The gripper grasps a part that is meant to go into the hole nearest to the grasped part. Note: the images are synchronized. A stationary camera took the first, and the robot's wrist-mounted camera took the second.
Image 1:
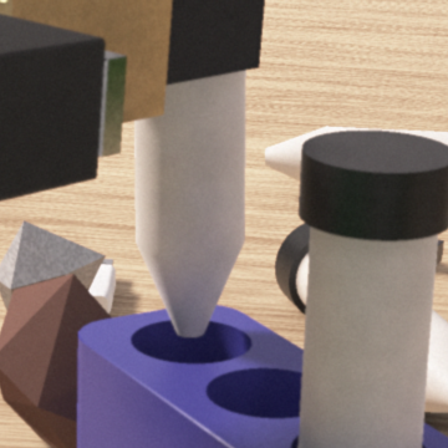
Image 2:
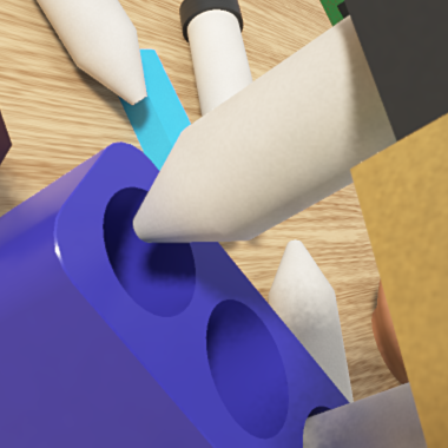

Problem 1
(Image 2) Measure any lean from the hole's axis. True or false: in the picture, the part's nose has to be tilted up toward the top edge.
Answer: True
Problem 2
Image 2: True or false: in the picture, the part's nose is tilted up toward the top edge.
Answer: False
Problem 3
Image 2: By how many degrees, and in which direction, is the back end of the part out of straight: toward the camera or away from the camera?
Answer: 2°, toward the camera
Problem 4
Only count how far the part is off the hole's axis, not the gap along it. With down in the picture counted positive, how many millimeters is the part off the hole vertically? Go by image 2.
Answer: -4.5 mm
